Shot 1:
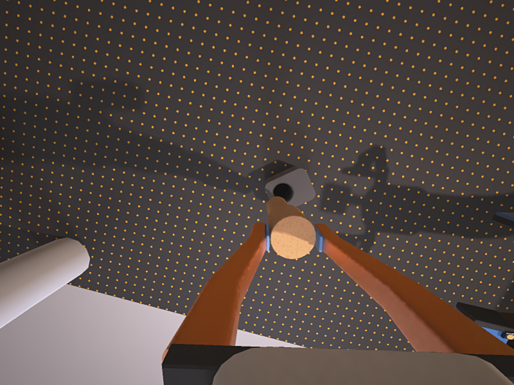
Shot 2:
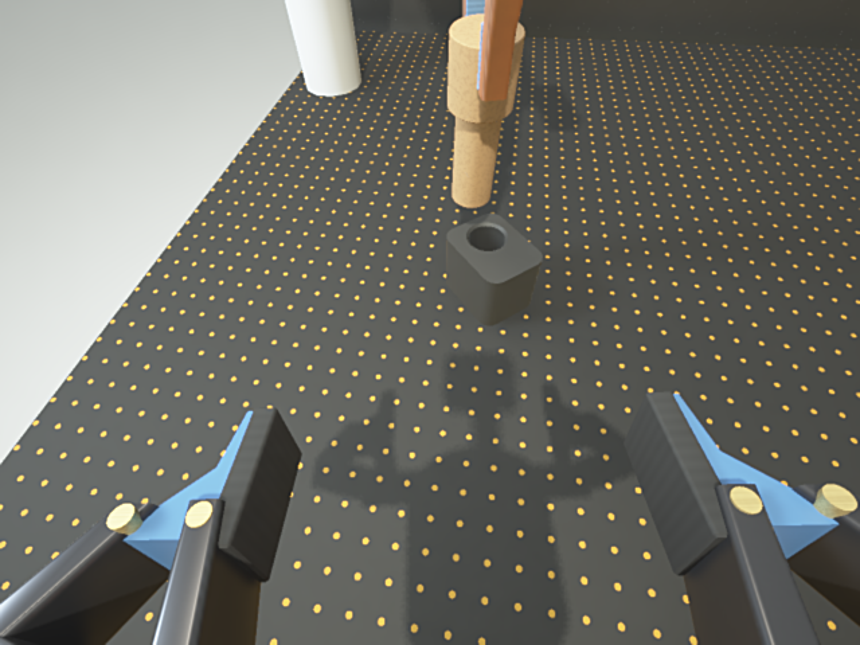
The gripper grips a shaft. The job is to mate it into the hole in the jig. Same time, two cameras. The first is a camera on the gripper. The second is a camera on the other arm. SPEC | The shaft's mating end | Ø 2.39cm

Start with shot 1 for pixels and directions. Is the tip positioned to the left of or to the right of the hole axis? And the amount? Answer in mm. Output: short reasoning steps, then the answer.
Tip at (276, 206), hole at (282, 192)
Gap along the axis ≈ 25.5 mm
Pushed straight in, it lands at (275, 201)
Its miss has a component of 7.4 px to the left
Scale that way ≈ 0.78 px/mm
Offset = 7.4 / 0.78 = 9.5 mm
So: 9.5 mm left

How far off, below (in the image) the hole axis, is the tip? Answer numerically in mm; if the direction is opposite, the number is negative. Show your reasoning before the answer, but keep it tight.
Tip at (276, 206), hole at (282, 192)
Gap along the axis ≈ 25.5 mm
Pushed straight in, it lands at (275, 201)
Its miss has a component of 8.3 px toward the bottom of the picture
Scale that way ≈ 0.76 px/mm
Offset = 8.3 / 0.76 = 10.9 mm
So: 10.9
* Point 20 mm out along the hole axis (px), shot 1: (284, 196)
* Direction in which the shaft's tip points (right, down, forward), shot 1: [-0.03, -0.18, 0.98]
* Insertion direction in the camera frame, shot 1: [0.03, -0.19, 0.98]
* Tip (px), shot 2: (470, 196)
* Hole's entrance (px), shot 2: (487, 236)
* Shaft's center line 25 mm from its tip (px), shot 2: (474, 162)
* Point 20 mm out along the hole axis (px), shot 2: (490, 212)
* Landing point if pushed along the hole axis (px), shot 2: (468, 228)
